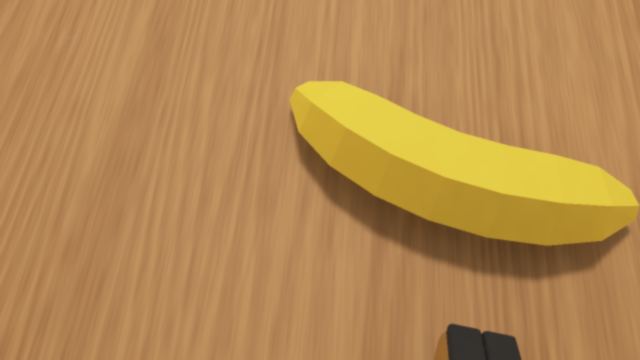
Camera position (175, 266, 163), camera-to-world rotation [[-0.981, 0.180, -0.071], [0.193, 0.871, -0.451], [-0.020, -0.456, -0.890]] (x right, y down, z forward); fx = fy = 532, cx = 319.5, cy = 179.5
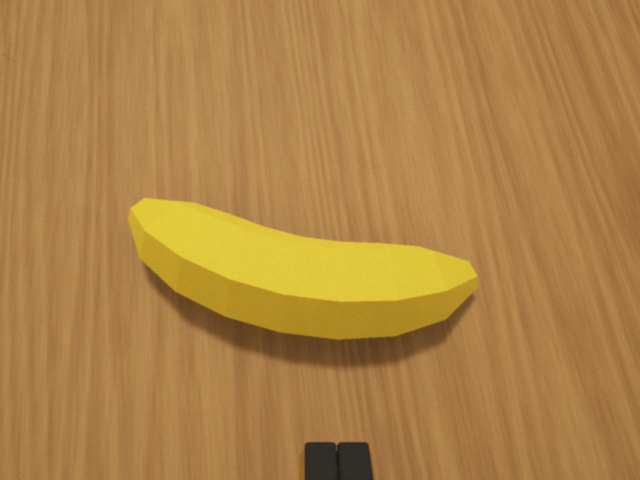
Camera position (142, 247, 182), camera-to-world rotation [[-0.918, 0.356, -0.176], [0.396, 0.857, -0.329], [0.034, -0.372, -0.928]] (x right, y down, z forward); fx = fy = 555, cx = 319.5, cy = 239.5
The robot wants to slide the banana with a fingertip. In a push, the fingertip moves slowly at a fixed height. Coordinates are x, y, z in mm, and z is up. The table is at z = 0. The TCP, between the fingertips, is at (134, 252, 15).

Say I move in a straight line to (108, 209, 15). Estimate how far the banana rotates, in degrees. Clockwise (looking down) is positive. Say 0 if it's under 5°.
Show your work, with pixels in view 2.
The push goes from (335, 468) to (356, 294).
In view 2, it goes mostly up.
The center of mass is at (294, 272).
The push's line passes right of the center of mass.
Pushing up, right of the center of mass, turns it counterclockwise.
Answer: -15

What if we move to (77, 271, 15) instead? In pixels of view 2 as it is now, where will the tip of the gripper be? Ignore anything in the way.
(544, 448)

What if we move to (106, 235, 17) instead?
(399, 368)

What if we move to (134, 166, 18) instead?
(228, 206)
